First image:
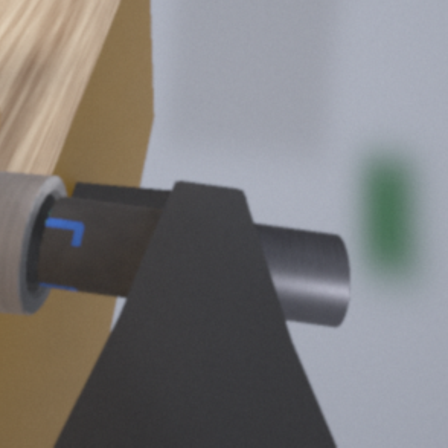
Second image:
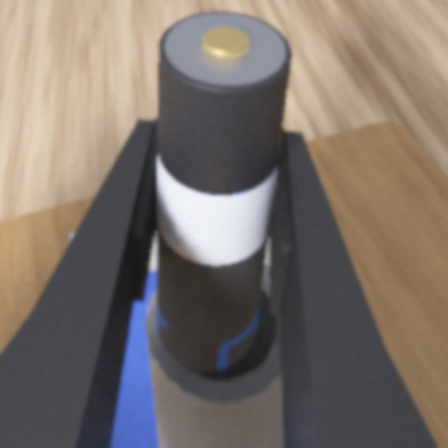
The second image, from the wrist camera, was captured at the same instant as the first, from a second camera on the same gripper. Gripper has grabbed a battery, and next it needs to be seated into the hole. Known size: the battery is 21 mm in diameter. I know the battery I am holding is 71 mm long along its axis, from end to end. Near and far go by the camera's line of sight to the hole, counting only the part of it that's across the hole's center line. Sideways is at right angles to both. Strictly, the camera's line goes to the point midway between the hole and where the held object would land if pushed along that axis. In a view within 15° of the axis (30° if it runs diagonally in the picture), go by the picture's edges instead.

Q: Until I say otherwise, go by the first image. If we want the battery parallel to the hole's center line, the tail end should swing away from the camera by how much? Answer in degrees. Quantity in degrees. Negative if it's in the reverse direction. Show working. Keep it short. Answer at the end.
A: If it were straight, the battery would be seen about 73° from end-on
It's seen about 76° from end-on
Its tail end leans 76 - 73 = 3° further from the camera, so its tip points nearer to the camera
Final answer: -3

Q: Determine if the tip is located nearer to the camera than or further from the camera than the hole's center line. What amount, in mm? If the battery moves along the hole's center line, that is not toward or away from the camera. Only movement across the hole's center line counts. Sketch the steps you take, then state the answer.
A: The first image: tip at [52, 239], hole at [46, 242]
The second image: tip at [206, 319], hole at [222, 317]
Let g be the gap along the axis, d the offset away from the first image's camera, and s the offset downward in the first image
s ≈ -0.7 mm
In the first image it looks 1.1 mm out along the axis: 0.95 g + 0.3 d = 1.1
In the second image it looks -3.4 mm across the axis (right is positive): 0.79 d + 0.61 s = -3.4
Solving: g = 2.3 mm, d = -3.8 mm
Final answer: Nearer, 3.8 mm

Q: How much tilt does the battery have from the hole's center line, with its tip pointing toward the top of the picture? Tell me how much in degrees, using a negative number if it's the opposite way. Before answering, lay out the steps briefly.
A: Tip at [52, 239]
50 mm back along its center line: [254, 268]
If it were straight, that would be at [256, 258]
The difference has a component of 9.5 px toward the bottom of the picture
At about 4.45 px/mm, that's 9.5 / 4.45 = 2.1 mm
Its tail end leans asin(2.1 / 50) = 2° that way, so its tip points toward the top of the picture
Final answer: +2
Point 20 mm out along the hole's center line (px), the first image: [125, 249]
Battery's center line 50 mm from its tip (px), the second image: [218, 141]
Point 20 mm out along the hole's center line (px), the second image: [221, 255]
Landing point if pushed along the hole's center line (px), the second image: [206, 326]
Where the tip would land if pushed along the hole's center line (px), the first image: [42, 239]

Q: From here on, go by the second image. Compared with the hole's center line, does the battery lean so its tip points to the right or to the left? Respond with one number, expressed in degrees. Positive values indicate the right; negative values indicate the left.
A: -4

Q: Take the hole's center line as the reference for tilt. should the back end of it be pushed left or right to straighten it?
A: left

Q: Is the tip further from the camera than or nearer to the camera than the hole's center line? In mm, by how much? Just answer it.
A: Nearer, 1.7 mm

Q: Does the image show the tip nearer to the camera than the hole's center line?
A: Yes
